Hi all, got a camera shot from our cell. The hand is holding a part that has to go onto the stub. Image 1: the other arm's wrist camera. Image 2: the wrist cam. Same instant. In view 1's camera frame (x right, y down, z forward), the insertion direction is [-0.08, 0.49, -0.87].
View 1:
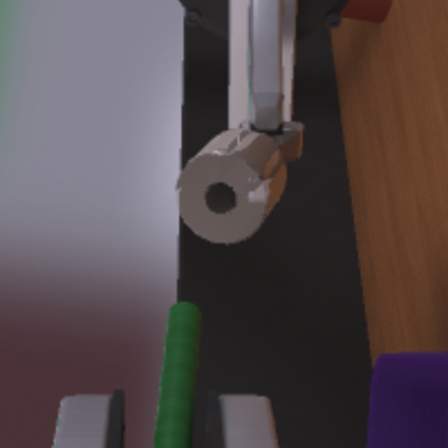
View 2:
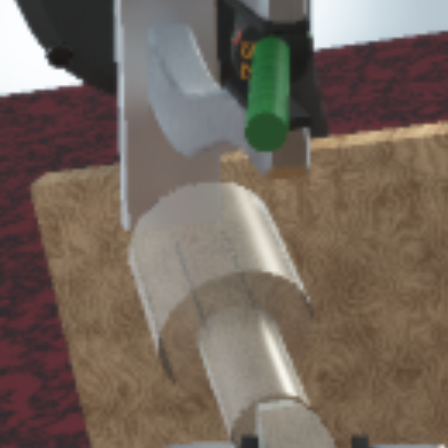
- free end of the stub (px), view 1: [184, 315]
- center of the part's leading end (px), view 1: [220, 198]
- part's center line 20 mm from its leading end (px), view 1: [247, 166]
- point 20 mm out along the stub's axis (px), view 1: [191, 236]
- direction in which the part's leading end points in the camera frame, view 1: [-0.30, 0.22, -0.93]
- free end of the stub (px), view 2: [265, 132]
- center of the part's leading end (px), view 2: [201, 242]
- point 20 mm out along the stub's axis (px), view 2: [261, 193]
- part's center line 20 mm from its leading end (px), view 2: [246, 359]
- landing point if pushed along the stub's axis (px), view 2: [212, 169]
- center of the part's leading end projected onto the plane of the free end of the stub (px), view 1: [215, 282]
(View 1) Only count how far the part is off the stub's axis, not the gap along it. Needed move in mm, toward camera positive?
-7 mm
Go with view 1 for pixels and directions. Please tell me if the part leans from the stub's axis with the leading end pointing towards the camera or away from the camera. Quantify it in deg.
16° towards
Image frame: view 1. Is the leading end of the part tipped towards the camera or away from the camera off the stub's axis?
towards
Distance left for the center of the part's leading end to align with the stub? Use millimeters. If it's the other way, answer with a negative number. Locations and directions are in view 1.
4
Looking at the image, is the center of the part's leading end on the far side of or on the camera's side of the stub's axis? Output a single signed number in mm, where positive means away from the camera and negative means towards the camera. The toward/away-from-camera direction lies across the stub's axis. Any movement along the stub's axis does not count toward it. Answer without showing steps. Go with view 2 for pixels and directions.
5
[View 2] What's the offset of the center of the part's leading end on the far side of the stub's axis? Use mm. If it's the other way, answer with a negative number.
5
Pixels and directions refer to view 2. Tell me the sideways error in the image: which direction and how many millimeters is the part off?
Left, 6 mm
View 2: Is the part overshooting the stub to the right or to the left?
left
